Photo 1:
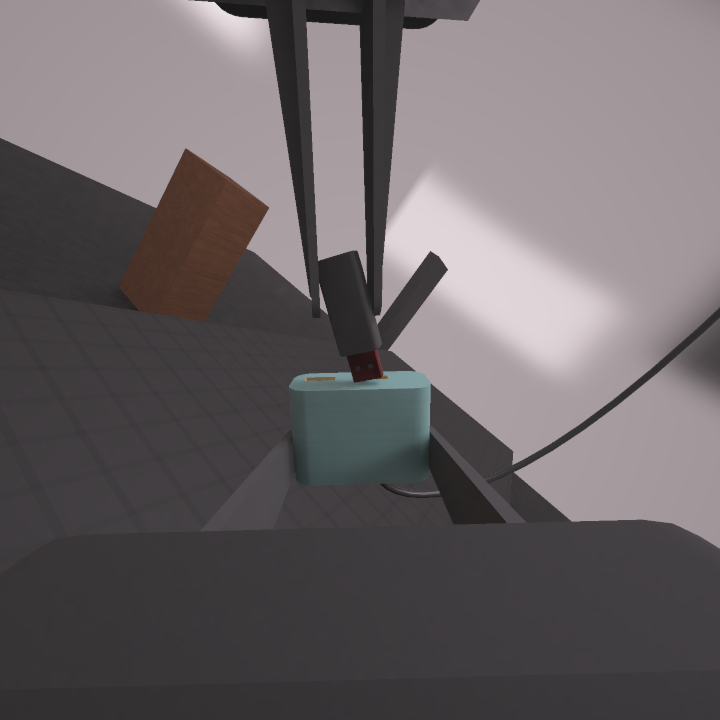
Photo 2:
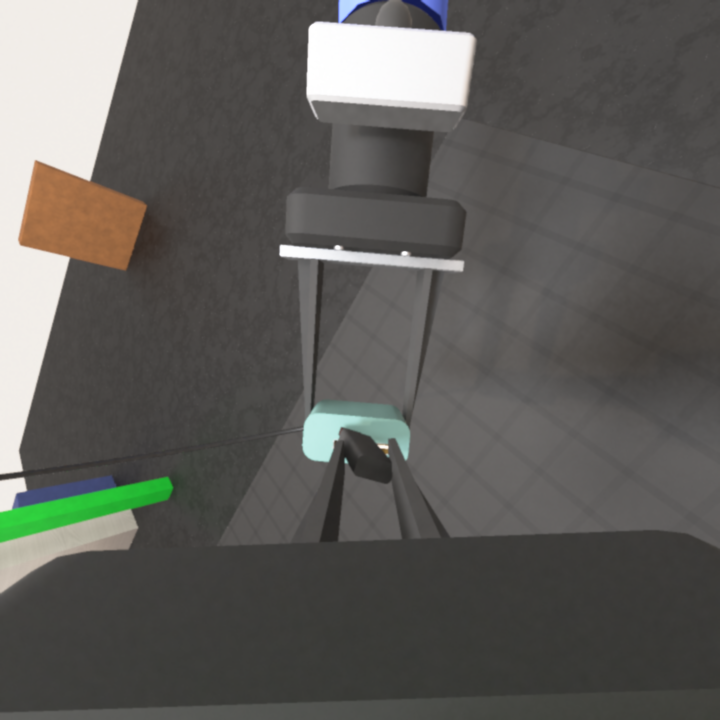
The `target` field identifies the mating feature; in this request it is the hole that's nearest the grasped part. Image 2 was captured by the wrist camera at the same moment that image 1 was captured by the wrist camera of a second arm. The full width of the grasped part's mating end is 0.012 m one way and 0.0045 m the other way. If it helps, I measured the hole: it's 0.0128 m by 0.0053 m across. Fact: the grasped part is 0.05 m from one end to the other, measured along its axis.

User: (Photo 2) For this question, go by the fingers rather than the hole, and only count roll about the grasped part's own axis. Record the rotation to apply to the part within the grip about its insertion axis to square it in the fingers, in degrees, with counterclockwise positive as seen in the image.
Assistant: +23°
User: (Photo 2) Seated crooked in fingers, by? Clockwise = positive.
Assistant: +23°
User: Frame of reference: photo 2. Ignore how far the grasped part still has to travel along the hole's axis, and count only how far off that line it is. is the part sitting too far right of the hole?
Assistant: yes
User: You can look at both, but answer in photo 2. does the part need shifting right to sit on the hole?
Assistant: no
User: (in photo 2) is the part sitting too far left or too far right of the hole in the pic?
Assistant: too far right
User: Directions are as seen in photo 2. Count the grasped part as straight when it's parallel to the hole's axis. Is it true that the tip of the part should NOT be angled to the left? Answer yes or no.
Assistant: yes
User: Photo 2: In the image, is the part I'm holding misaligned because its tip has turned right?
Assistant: No
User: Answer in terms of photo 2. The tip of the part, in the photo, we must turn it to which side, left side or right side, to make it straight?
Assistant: right
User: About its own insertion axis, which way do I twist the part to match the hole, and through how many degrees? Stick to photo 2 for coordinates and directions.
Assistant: Counterclockwise, through 15 degrees.
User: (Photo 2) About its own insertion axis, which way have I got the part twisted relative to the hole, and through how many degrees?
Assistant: Clockwise, through 15 degrees.
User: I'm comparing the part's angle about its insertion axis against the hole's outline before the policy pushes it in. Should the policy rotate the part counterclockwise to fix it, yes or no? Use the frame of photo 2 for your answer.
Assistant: Yes.
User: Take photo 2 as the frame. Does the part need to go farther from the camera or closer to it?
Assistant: Farther from the camera, by 7 mm.
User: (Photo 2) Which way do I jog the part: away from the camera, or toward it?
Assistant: away
